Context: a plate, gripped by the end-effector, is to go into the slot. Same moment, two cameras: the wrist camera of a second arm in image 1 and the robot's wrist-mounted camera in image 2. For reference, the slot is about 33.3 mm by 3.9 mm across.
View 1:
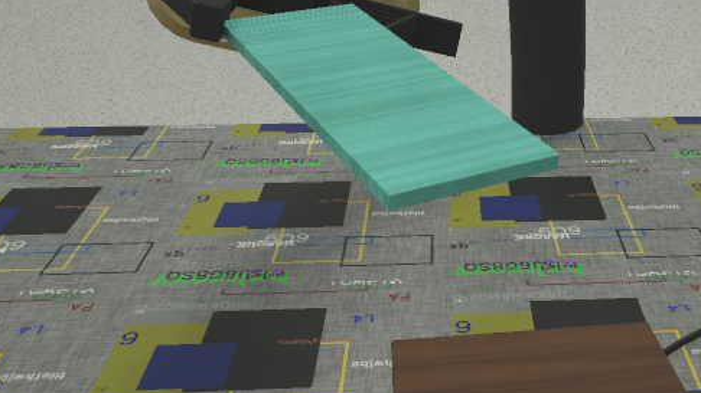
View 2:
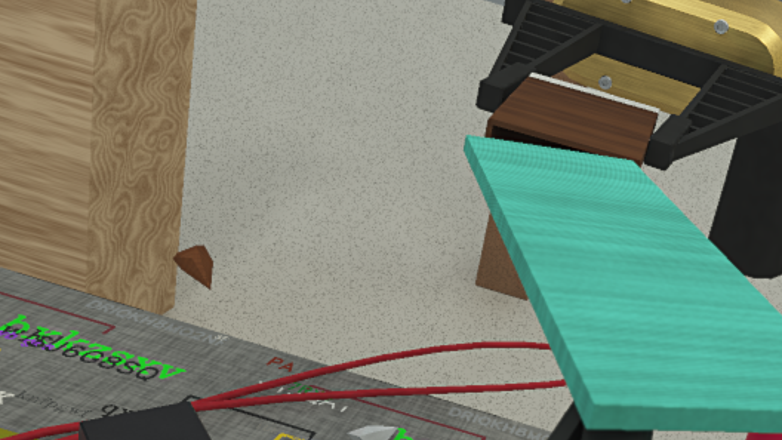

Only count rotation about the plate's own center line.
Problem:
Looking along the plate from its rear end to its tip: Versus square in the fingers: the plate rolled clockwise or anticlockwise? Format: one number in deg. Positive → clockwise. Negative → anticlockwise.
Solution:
15.6
